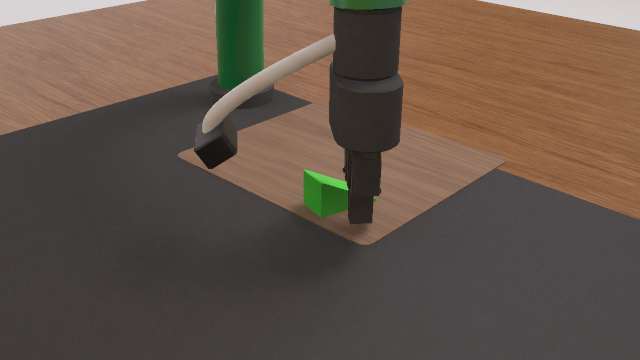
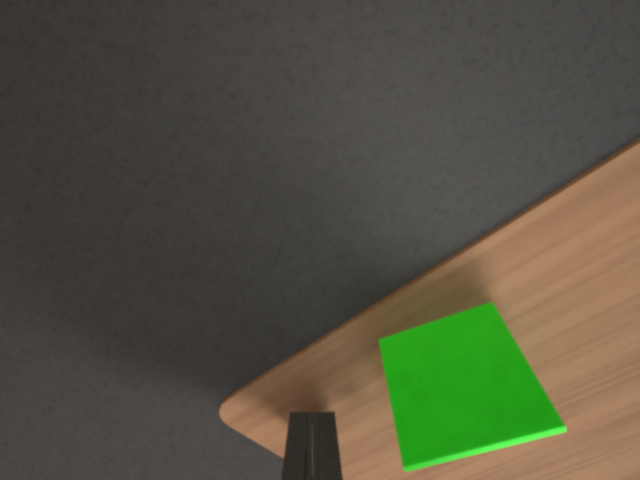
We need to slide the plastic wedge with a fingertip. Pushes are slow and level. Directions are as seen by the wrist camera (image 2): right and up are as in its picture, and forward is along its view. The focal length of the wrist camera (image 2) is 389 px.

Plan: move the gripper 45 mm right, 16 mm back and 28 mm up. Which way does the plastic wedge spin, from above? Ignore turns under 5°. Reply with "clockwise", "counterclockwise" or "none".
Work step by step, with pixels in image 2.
The push goes from (312, 431) to (469, 363).
In image 2, it goes mostly right.
The center of mass is at (467, 405). Projected to the push's height, it's at (461, 389).
The push's line passes above the center of mass.
Pushing right, above the center of mass, turns it clockwise.
Answer: clockwise
